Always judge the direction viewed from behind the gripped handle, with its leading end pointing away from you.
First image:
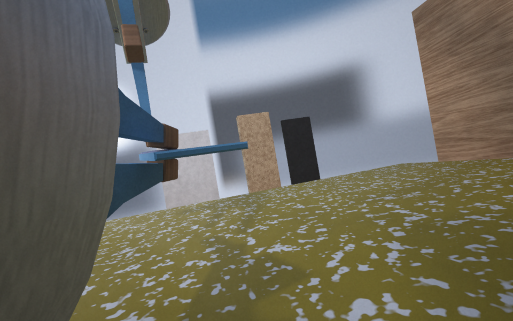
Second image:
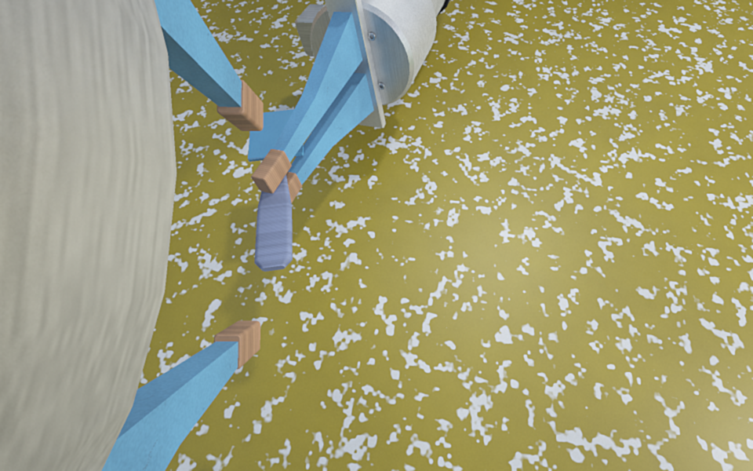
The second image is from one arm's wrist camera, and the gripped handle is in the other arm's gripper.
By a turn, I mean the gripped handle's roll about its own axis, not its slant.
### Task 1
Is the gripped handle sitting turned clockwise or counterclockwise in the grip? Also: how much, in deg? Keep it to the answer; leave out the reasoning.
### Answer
9 degrees counterclockwise

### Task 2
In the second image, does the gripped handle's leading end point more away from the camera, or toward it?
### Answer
toward

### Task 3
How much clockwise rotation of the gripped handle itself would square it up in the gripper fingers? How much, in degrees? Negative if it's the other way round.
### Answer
9
